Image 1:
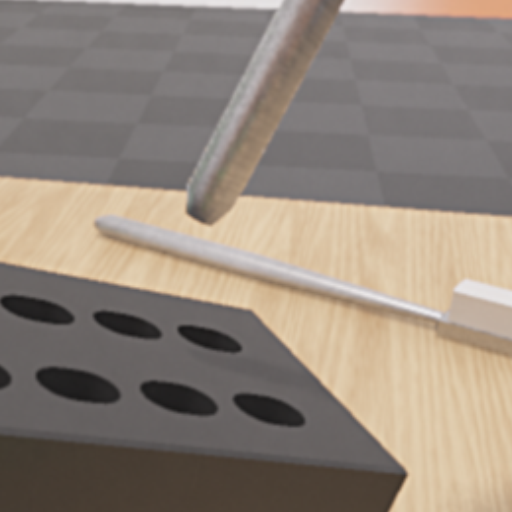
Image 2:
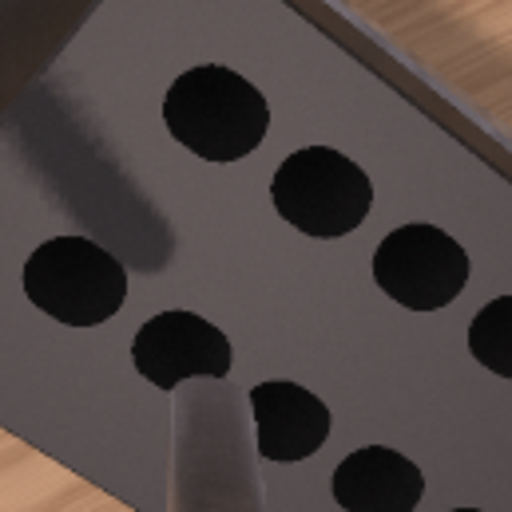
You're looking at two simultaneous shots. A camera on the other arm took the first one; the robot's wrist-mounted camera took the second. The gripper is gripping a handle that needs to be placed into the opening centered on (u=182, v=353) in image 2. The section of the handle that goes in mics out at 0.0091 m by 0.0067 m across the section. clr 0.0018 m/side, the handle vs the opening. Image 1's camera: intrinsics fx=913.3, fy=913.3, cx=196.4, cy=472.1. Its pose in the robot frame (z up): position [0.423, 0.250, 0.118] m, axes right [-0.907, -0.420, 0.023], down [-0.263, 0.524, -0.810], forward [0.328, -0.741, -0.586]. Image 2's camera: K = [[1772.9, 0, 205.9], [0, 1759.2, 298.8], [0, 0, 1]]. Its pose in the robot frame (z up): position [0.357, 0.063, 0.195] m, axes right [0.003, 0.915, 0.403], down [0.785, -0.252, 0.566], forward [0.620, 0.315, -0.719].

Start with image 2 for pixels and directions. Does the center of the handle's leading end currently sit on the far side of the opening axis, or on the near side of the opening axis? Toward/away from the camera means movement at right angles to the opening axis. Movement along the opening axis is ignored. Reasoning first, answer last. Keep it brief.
Image 2: leading end at x=208, y=393, opening at x=182, y=353
Image 1: leading end at x=198, y=219, opening at x=128, y=324
Let g be the gap along the axis, d the offset away from image 2's camera, and s the offset to the right in image 2
s ≈ 1.2 mm
In image 2 it looks 5.0 mm out along the axis: 0.47 g + 0.88 d - 0.01 s = 5.0
In image 1 it looks 19.4 mm out along the axis: 0.94 g + 0.05 d - 0.34 s = 19.4
Solving: g = 21.4 mm, d = -5.7 mm
=> Near side
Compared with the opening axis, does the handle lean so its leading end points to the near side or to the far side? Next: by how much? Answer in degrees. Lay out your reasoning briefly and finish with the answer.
If it were straight, the handle would be seen about 30° from end-on
It's seen about 22° from end-on
Its tail end leans 30 - 22 = 8° to the near side, so its leading end points to the far side
=> Far side, 8 degrees
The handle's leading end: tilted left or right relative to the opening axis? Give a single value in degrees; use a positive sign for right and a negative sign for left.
6
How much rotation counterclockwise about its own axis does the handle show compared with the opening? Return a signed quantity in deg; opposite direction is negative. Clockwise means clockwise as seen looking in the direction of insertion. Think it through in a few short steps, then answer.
Across its leading end, its midline runs from x=183, y=389 to x=233, y=398
Matched to the opening, that would run from x=188, y=379 to x=228, y=408
So it's rolled about 28° counterclockwise
=> 28
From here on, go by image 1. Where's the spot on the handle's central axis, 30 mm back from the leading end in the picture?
x=294, y=37
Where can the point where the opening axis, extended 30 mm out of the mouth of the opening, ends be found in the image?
x=182, y=152
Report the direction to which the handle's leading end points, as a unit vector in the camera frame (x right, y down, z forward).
[-0.48, 0.80, 0.36]
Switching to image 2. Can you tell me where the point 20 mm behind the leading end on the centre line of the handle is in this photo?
x=213, y=470
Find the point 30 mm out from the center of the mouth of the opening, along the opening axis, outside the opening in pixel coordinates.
x=228, y=482
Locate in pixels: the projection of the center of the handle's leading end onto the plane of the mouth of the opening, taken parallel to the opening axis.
x=177, y=309
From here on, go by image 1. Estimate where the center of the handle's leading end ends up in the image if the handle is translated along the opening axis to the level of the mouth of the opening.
x=158, y=339
